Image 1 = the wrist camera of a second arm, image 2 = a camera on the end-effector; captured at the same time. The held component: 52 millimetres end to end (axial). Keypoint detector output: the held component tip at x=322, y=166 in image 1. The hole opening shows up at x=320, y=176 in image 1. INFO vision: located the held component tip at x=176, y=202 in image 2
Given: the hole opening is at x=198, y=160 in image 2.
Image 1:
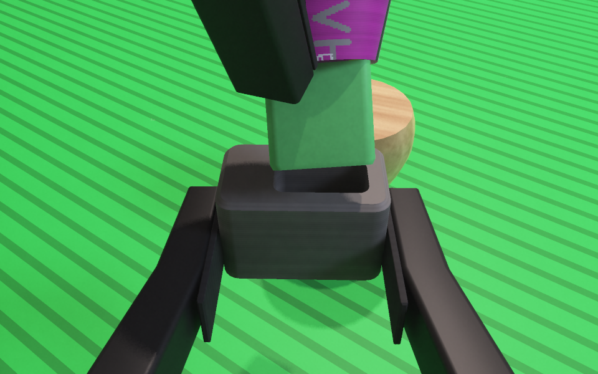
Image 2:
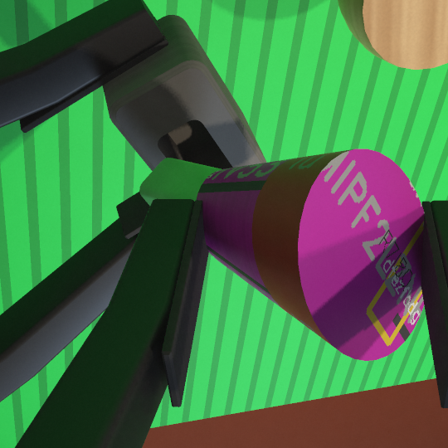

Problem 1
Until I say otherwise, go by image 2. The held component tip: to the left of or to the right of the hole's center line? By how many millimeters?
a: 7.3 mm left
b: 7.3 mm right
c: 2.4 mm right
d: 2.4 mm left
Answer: a

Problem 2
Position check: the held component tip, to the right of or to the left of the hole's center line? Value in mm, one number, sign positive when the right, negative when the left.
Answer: -7.3

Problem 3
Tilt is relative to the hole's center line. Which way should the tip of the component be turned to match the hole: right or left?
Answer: Right

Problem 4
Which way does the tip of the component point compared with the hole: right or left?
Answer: Left

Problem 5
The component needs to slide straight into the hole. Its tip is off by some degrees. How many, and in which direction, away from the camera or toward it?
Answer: 15 degrees, away from the camera.

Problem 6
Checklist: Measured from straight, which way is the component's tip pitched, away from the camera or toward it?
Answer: The tip is pitched 15° away from the camera.

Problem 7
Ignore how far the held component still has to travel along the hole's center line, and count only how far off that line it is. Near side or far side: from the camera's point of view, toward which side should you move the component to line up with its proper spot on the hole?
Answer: Near side

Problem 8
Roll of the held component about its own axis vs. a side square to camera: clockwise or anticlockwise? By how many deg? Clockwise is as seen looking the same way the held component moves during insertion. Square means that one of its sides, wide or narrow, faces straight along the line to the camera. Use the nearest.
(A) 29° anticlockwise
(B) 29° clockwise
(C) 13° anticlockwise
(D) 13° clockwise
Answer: B
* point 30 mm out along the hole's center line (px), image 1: x=325, y=45
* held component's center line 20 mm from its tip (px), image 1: x=316, y=60
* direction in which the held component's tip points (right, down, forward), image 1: [0.07, 0.99, 0.10]
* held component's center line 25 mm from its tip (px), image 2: x=257, y=226
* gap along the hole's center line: 8.8 mm
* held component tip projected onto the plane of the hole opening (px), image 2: x=168, y=177
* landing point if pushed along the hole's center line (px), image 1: x=321, y=199

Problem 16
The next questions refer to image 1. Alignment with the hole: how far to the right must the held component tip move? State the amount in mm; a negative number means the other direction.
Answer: -0.3
